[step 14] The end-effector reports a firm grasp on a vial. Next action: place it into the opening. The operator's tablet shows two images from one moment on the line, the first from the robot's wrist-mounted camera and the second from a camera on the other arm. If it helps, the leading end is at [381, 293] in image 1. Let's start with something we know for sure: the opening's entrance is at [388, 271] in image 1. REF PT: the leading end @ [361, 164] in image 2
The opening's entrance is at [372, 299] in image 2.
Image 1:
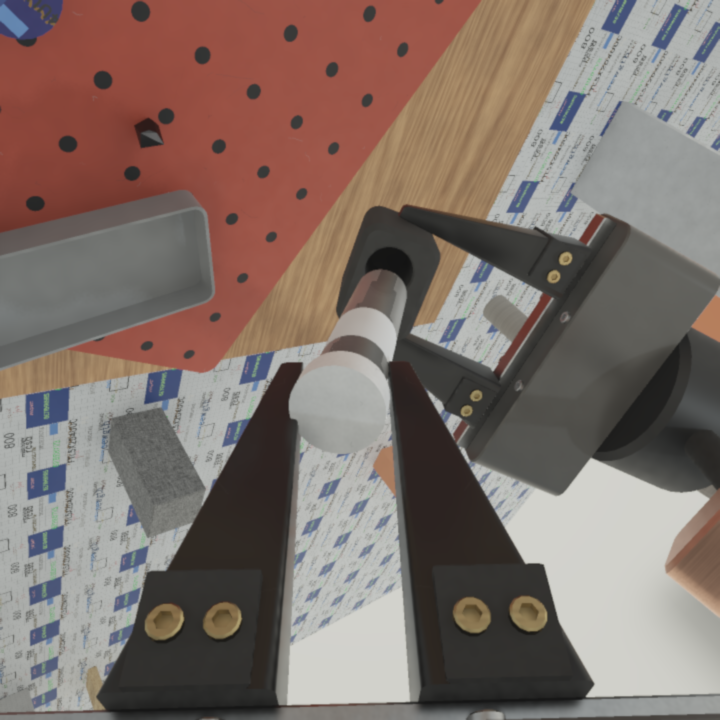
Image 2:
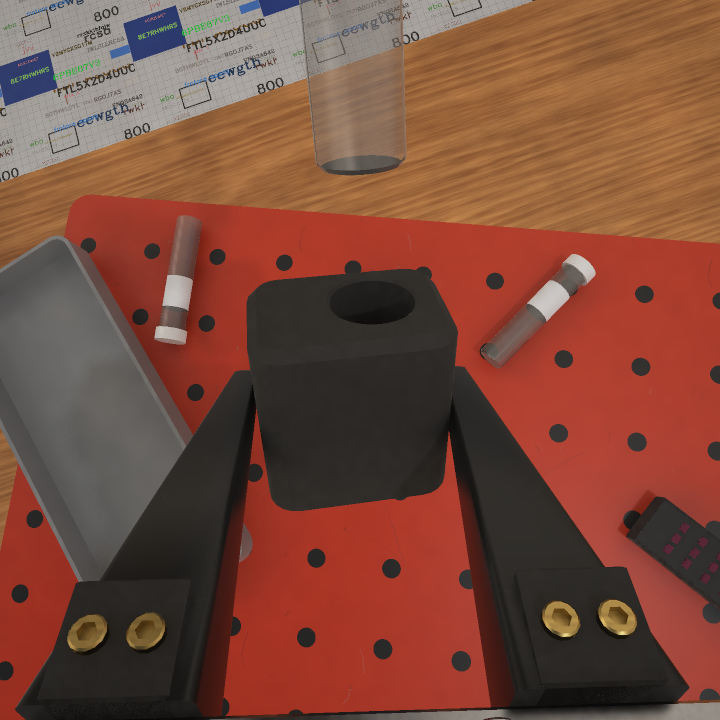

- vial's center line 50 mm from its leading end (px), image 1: [360, 350]
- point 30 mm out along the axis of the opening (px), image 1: [390, 295]
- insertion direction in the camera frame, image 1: [0.02, -0.39, 0.92]
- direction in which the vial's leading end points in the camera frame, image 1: [0.13, -0.38, 0.91]
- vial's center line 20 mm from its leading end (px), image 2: [353, 38]
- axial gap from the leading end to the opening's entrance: 2.66 cm
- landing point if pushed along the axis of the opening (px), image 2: [363, 293]
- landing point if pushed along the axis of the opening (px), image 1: [381, 272]
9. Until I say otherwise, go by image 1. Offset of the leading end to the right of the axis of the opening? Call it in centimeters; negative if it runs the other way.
-0.28
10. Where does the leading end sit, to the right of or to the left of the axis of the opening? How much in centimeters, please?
left, 0.28 cm
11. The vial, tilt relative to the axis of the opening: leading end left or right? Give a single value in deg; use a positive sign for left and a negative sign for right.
-6
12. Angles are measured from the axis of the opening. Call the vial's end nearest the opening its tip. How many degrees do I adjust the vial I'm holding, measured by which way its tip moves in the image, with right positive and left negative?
-6°
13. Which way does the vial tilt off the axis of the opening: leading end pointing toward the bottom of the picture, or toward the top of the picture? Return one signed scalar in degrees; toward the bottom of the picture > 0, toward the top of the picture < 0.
0
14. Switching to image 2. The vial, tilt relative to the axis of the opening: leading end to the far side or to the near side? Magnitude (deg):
near side, 6°
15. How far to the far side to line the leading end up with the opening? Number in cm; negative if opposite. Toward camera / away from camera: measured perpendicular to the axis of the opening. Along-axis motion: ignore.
-0.22
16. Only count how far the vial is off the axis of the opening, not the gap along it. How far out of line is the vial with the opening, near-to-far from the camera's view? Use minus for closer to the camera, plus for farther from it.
+2.2 mm
